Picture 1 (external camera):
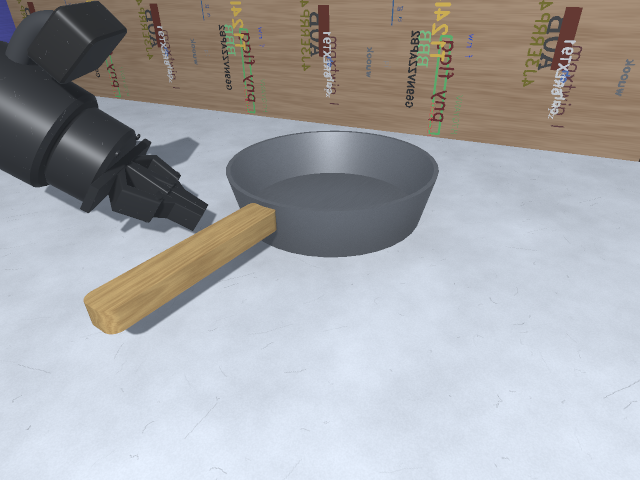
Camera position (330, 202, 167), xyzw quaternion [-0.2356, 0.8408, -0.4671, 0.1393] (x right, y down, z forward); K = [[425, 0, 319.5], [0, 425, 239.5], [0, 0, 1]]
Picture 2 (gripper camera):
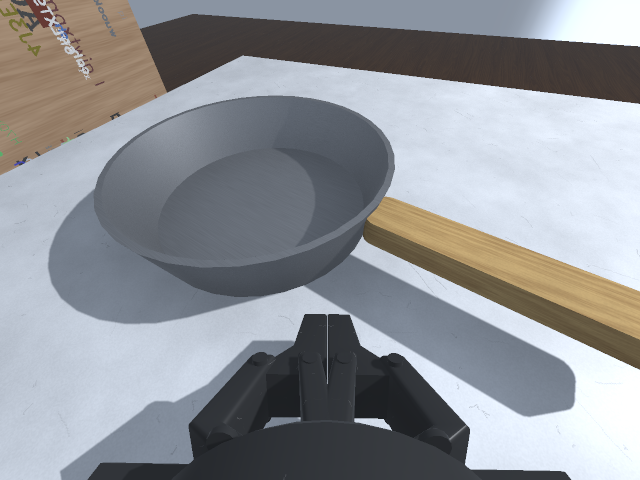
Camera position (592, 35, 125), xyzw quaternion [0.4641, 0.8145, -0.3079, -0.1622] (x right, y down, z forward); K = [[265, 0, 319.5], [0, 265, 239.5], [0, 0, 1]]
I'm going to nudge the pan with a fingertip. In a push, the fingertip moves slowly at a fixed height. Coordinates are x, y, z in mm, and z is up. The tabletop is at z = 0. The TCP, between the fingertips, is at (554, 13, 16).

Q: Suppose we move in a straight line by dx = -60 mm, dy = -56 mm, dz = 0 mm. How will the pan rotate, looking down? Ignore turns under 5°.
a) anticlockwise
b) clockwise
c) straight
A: a

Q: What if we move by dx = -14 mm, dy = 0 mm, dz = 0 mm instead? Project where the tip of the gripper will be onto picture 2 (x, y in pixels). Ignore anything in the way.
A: (342, 303)

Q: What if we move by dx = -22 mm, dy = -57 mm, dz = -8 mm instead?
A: (259, 252)

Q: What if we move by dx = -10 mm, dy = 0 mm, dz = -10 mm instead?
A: (337, 321)
